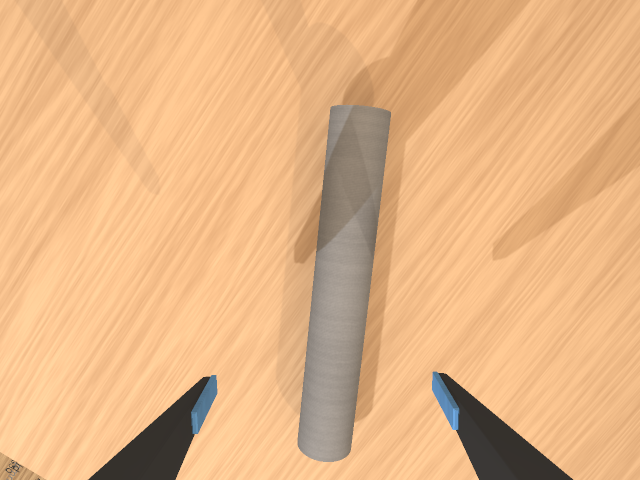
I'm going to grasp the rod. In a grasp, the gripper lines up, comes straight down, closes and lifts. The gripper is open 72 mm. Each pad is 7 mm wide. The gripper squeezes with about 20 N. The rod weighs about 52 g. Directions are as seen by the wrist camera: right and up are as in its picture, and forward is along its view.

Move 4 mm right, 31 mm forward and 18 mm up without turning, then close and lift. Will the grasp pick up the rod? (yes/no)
yes
